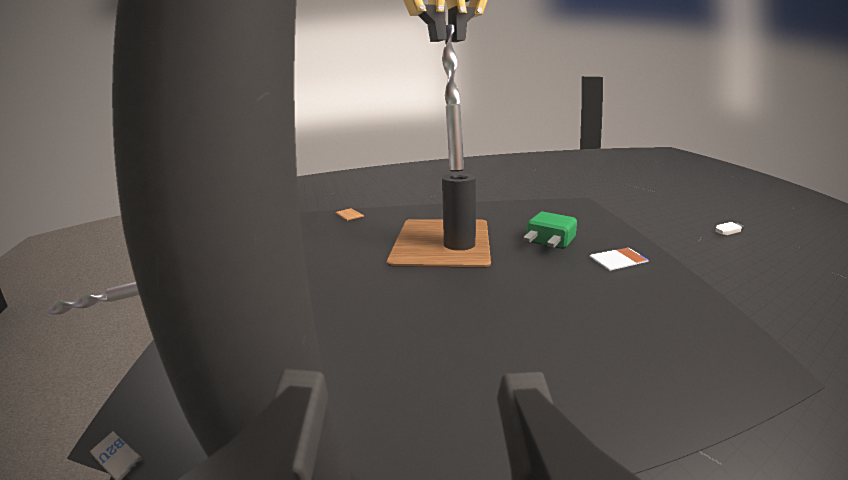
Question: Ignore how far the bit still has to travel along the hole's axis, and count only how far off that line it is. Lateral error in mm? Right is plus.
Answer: -1.6 mm
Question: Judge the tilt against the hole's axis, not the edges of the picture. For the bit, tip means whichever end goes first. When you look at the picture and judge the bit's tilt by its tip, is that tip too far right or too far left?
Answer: The tip is too far right.
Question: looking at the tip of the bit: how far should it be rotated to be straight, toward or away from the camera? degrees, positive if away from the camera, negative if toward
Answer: +7°
